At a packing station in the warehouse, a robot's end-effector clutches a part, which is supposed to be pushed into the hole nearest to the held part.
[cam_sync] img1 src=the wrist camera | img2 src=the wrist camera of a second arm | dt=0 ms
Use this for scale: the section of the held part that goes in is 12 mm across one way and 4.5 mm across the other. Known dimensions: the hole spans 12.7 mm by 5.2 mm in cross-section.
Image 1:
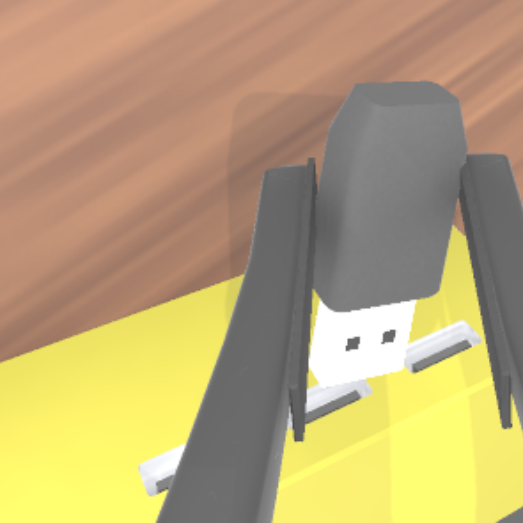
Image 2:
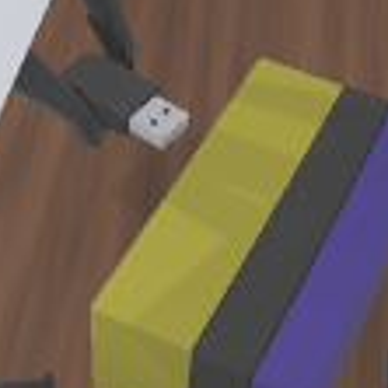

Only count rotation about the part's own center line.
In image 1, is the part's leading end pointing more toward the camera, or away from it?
Away
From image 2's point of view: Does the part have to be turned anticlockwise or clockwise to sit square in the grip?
Anticlockwise
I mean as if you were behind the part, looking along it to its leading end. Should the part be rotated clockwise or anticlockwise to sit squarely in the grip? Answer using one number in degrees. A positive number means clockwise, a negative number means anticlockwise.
+28
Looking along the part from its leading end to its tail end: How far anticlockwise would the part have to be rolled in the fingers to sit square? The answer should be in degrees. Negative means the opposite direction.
+28
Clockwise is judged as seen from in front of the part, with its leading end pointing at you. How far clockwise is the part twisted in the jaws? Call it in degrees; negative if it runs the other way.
+28
